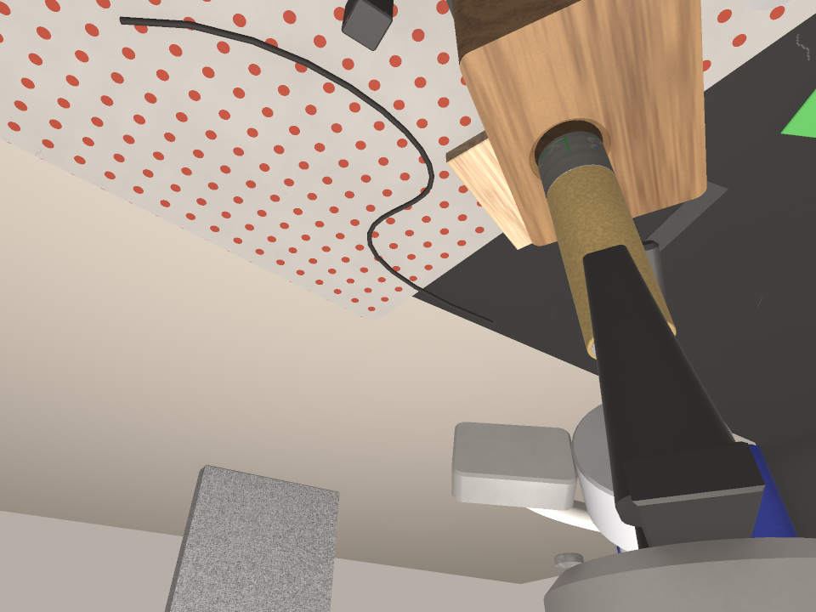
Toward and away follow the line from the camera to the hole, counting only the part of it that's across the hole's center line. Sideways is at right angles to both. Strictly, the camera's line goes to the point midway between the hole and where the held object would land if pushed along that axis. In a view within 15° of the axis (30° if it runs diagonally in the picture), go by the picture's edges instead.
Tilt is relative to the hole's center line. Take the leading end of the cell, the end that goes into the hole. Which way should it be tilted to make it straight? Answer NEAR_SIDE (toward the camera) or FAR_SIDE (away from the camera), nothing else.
FAR_SIDE
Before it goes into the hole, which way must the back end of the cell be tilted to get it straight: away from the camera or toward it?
The back end must be tilted 3° toward the camera.
